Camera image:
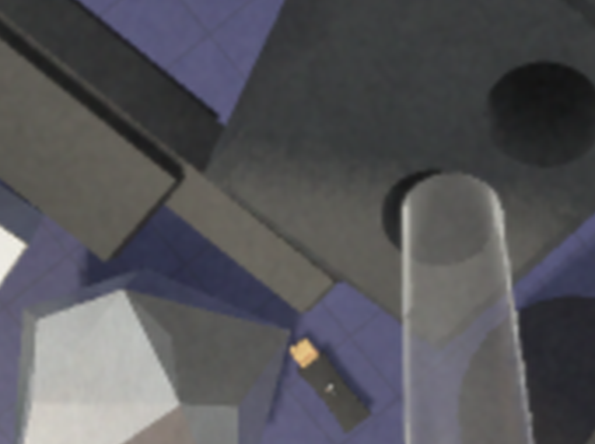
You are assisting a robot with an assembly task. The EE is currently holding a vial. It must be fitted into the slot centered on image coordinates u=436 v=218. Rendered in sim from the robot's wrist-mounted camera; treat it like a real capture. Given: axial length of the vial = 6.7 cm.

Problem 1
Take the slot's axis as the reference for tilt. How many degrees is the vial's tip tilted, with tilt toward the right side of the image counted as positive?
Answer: -6°

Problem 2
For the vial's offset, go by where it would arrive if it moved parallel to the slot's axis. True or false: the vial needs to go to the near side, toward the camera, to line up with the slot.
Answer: False

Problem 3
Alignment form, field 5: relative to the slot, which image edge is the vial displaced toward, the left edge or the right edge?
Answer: Right edge

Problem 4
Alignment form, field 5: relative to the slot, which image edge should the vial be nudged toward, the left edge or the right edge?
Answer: Left edge

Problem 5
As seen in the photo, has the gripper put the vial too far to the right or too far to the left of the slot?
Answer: It has put it too far to the right.
